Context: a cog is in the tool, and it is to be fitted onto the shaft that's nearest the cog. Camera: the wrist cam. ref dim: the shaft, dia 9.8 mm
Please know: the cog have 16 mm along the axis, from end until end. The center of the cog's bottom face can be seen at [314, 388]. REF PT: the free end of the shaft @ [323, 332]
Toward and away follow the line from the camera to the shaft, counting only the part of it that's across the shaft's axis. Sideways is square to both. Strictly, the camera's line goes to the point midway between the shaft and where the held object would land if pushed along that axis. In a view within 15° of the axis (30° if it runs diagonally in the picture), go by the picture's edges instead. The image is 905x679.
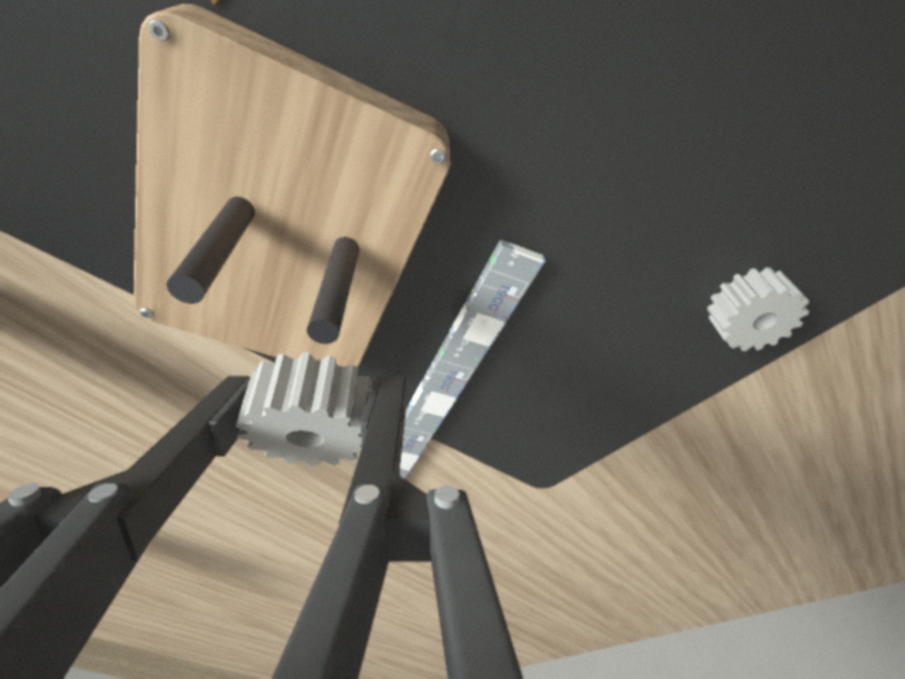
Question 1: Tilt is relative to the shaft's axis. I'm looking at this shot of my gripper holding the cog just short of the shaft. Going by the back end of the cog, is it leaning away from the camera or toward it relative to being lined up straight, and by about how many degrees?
Away from the camera, 9.2°
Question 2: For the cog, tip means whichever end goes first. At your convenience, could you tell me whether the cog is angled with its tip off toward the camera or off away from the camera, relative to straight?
Toward
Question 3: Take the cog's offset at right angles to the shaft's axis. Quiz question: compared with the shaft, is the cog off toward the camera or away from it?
Away from it
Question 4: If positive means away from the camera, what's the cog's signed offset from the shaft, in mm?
+10.9 mm
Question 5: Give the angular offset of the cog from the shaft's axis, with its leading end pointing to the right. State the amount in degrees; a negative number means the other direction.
-3.1
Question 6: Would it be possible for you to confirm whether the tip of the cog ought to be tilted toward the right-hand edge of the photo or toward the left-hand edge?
It ought to be tilted toward the right-hand edge.
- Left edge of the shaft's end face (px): [306, 328]
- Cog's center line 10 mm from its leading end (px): [309, 418]
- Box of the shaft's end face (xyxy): [306, 319, 339, 344]
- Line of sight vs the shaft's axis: 42.5 deg
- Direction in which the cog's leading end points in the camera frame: [-0.02, -0.78, 0.63]
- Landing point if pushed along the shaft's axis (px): [322, 358]
